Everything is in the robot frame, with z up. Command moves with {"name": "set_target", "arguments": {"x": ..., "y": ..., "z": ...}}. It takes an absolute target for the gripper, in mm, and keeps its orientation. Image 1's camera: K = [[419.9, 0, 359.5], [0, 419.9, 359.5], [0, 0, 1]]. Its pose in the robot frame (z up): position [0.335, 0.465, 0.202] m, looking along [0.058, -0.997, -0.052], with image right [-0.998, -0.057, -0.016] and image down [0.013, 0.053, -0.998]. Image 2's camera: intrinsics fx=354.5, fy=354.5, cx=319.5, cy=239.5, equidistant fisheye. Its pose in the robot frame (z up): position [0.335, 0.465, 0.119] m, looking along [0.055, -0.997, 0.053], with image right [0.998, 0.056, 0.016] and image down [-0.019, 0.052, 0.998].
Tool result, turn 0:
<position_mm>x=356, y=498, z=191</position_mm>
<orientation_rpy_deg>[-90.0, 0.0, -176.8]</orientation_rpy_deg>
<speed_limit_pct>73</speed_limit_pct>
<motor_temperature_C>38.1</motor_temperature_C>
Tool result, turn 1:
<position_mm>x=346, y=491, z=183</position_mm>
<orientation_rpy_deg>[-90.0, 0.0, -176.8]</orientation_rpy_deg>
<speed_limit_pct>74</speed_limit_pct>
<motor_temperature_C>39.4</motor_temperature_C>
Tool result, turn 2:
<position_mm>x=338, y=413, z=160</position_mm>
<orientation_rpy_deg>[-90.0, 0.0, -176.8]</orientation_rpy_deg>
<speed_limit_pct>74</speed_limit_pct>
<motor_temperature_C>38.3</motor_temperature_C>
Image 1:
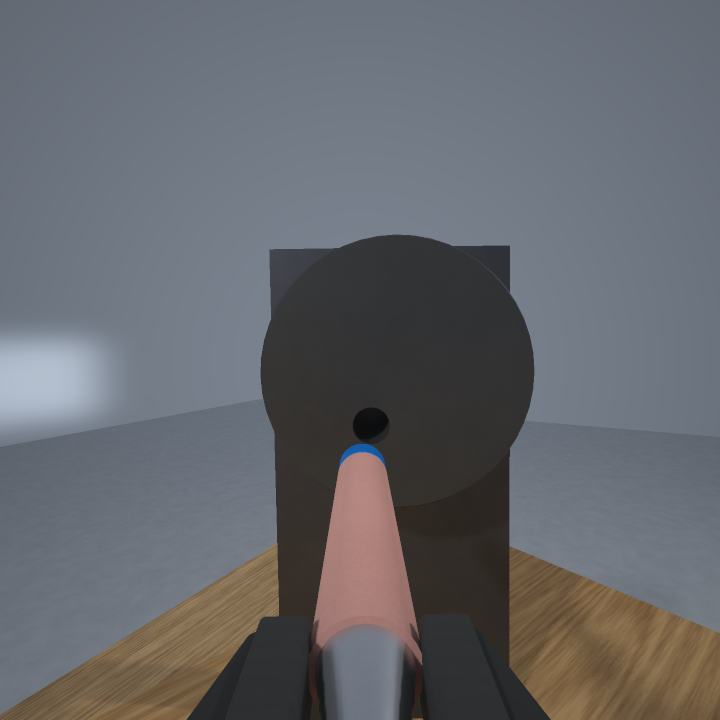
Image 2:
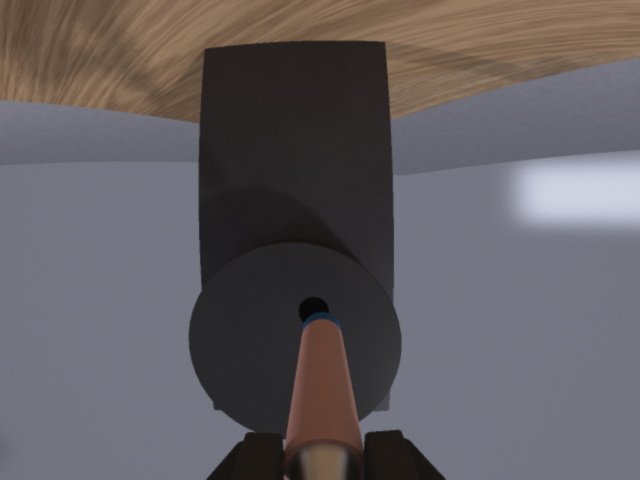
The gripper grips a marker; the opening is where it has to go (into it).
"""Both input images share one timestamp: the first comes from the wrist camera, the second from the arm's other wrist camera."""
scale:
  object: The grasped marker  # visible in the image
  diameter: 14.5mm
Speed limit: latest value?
74%
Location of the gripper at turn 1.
x=346, y=491, z=183
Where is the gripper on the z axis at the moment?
160
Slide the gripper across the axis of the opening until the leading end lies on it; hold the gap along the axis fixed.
{"name": "set_target", "arguments": {"x": 334, "y": 413, "z": 164}}
